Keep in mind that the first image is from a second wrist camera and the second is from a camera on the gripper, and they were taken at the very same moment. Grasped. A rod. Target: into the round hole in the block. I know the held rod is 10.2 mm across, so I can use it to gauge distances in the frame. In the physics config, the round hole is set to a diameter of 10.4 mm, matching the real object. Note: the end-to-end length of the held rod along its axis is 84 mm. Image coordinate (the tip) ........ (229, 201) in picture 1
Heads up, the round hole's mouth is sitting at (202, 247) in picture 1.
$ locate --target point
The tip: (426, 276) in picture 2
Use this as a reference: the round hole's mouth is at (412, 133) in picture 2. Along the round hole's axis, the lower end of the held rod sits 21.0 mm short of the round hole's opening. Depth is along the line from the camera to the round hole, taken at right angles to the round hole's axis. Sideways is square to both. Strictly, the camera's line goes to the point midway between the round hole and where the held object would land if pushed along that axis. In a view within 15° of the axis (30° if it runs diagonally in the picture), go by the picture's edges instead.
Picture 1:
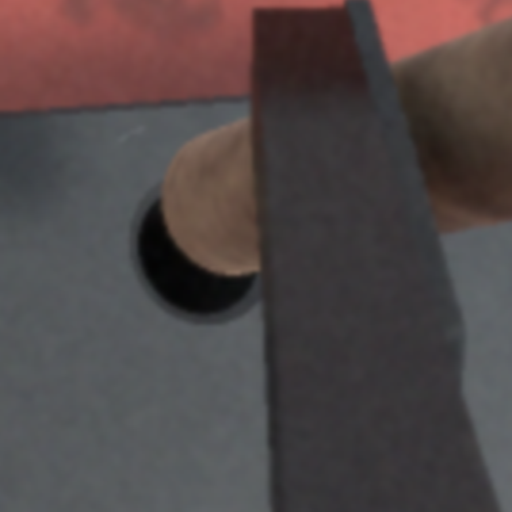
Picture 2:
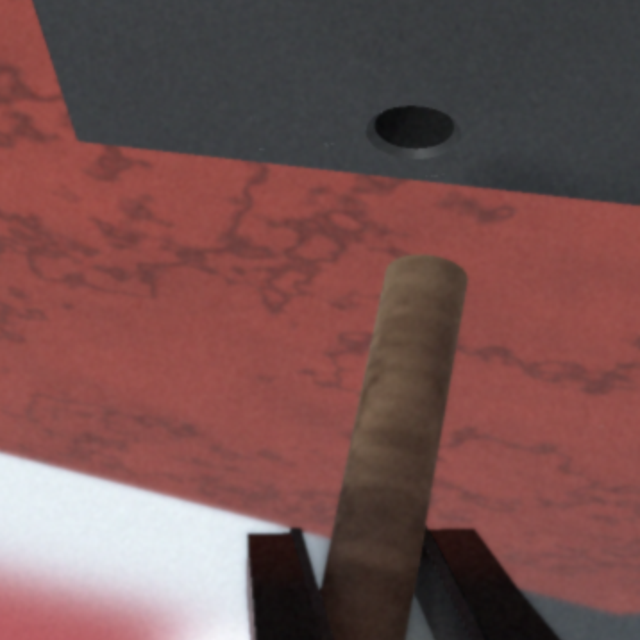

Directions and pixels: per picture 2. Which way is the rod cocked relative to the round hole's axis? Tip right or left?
Right
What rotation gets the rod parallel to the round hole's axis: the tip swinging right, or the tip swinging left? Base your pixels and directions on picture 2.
Left
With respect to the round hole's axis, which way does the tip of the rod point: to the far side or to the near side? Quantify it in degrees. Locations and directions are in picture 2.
Far side, 5.5°
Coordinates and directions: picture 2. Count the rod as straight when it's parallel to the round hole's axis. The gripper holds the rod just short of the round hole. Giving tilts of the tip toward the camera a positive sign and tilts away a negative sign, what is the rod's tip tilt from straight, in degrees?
-5.5°
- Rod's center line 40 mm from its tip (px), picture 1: (493, 125)
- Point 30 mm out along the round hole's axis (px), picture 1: (333, 170)
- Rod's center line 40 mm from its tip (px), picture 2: (370, 572)
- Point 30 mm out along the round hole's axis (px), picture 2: (379, 335)
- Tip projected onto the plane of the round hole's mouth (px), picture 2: (447, 137)
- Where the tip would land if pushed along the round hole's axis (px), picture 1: (148, 252)
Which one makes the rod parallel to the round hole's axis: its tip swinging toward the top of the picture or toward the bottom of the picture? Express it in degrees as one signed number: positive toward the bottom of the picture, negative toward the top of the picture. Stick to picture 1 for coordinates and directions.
5.7
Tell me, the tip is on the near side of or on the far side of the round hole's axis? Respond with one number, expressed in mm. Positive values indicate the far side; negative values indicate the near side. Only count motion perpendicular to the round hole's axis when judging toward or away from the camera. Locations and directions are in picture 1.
-4
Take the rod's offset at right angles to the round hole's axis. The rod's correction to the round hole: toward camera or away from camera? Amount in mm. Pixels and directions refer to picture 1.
Away from camera, 4 mm.
